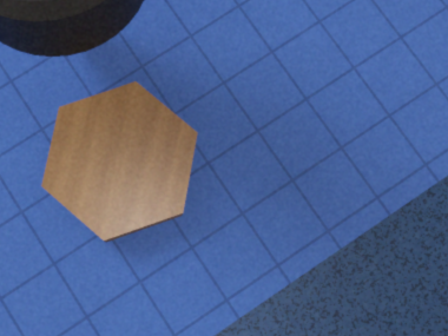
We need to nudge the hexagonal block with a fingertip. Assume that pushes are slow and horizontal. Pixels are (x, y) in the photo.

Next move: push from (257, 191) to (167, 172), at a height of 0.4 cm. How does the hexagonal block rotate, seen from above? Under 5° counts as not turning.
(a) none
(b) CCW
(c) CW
a
